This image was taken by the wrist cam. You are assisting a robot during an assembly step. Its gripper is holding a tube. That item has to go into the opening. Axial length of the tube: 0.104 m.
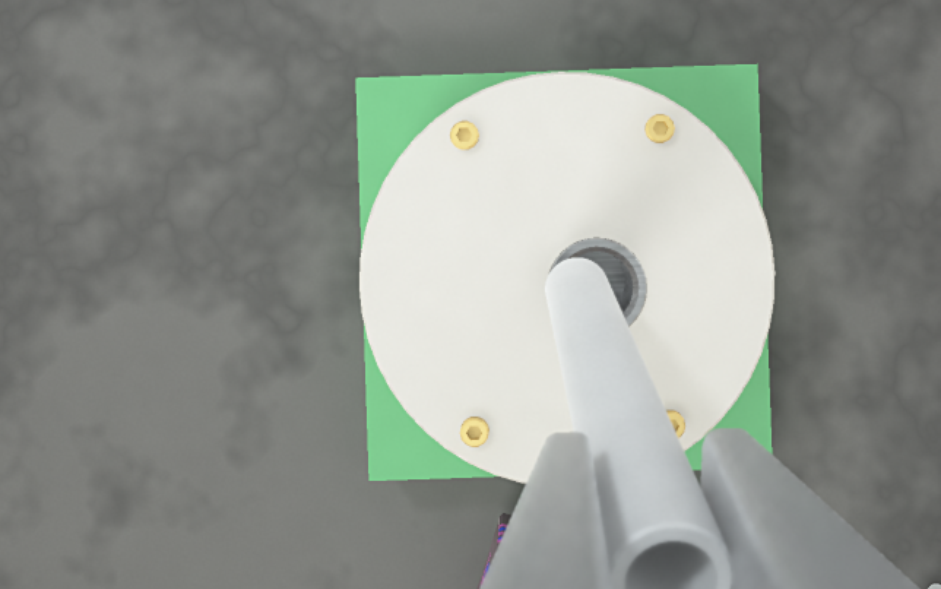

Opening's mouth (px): (597, 288)
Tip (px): (576, 288)
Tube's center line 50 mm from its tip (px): (606, 379)
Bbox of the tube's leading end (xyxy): [545, 257, 608, 317]
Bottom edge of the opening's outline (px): (597, 324)
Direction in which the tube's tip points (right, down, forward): [-0.05, -0.21, 0.98]
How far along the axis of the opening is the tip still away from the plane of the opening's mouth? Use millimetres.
Unclear when looking along the axis: about 0 to 12 mm. A side view would settle it.
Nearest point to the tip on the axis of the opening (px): (598, 289)
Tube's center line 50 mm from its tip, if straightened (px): (592, 317)
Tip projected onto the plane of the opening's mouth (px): (575, 286)
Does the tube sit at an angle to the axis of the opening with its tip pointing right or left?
Left
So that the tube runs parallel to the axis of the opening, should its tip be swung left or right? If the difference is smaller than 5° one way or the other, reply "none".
none
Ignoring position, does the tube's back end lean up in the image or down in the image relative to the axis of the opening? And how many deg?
Down, 13°
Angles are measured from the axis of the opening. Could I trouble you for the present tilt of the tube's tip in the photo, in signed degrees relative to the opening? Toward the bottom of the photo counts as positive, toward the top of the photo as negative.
-13°
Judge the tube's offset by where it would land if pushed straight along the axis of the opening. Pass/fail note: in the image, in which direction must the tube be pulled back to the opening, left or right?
Right
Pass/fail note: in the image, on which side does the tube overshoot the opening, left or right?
Left
